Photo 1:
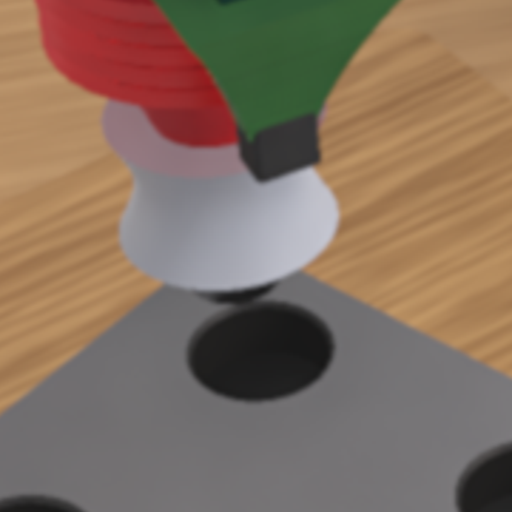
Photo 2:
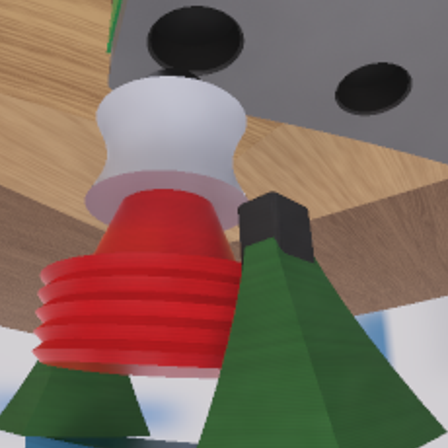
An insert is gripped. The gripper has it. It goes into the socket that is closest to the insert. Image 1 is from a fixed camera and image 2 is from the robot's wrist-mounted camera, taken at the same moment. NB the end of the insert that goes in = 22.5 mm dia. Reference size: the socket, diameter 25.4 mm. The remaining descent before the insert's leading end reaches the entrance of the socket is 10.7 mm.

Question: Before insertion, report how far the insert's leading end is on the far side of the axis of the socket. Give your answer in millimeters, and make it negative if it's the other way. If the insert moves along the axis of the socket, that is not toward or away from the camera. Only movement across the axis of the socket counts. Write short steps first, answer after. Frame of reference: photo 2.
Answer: Photo 2: tip at (173, 88), socket at (195, 43)
Photo 1: tip at (235, 275), socket at (260, 350)
Let g be the gap along the axis, d the offset away from photo 2's camera, and s the offset to the right in photo 2
s ≈ -6.7 mm
In photo 2 it looks 12.2 mm out along the axis: 0.68 g + 0.73 d + 0.03 s = 12.2
In photo 1 it looks -3.2 mm across the axis (right is positive): -0.89 d - 0.45 s = -3.2
Solving: g = 10.7 mm, d = 7.0 mm
Final answer: 7.0
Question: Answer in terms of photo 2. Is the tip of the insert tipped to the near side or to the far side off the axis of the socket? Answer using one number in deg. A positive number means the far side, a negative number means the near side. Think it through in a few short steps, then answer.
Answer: Tip at (173, 88)
50 mm back along its center line: (164, 262)
If it were straight, that would be at (174, 259)
The difference has a component of 3.4 px to the far side
At about 1.49 px/mm, that's 3.4 / 1.49 = 2.3 mm
Its tail end leans asin(2.3 / 50) = 3° that way, so its tip points to the near side
Final answer: -3
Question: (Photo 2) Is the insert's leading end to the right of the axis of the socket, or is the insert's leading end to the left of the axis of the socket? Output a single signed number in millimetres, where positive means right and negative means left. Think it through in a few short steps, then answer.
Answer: Tip at (173, 88), socket at (195, 43)
Gap along the axis ≈ 10.7 mm
Pushed straight in, it lands at (172, 61)
Its miss has a component of 23.3 px left
Scale that way ≈ 3.5 px/mm
Offset = 23.3 / 3.5 = 6.7 mm
Final answer: -6.7
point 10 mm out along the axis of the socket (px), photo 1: (256, 309)
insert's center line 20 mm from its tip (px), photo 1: (224, 187)
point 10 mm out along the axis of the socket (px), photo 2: (197, 68)
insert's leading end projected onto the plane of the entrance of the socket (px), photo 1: (239, 318)
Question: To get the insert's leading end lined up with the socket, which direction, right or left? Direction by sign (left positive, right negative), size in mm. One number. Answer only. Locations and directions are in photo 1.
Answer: -3.2
